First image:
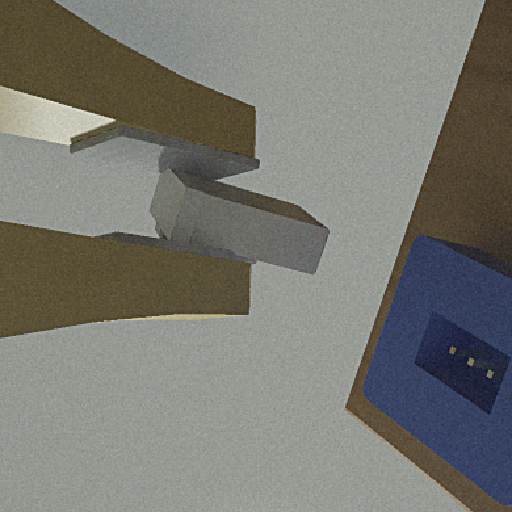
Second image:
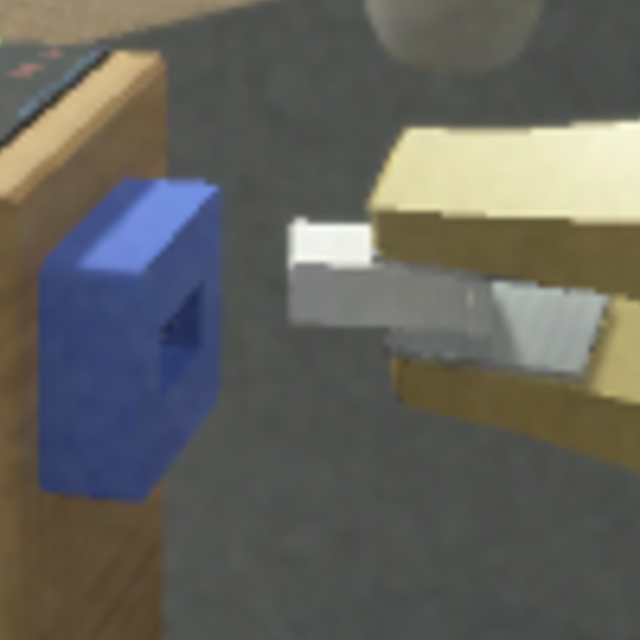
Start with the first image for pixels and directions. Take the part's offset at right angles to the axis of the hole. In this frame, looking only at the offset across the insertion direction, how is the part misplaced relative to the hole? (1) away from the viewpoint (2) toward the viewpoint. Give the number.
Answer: 1
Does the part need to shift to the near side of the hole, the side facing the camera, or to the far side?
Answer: near
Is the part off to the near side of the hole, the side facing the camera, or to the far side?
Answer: far
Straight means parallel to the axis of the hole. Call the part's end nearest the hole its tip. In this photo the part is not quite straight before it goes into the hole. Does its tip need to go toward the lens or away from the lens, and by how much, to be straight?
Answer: Away from the lens, 12°
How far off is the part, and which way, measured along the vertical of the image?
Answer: 10 mm toward the top
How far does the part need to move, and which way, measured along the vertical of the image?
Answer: 10 mm toward the bottom
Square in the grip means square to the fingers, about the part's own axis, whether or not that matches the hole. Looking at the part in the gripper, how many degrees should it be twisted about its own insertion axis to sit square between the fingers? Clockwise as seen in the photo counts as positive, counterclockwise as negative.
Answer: -24°
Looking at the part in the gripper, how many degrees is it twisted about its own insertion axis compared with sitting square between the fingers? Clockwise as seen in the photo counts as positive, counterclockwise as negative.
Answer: 24°
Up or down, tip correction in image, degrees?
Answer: Up 4°
